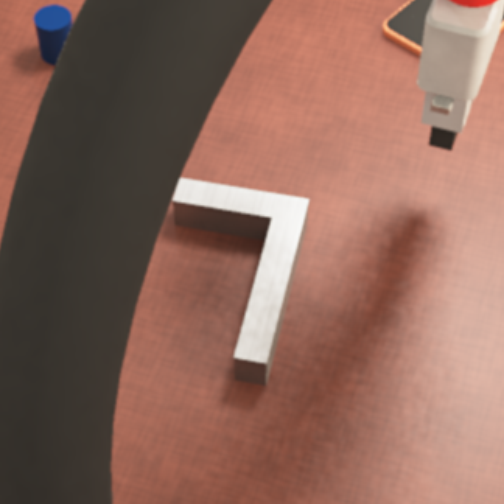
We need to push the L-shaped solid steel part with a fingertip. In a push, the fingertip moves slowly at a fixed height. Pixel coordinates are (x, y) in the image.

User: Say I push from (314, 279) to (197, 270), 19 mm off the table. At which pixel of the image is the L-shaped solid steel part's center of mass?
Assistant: (256, 260)

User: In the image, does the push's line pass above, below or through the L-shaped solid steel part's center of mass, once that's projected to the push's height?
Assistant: Below it

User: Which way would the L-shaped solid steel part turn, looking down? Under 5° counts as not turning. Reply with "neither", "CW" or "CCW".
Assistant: CW
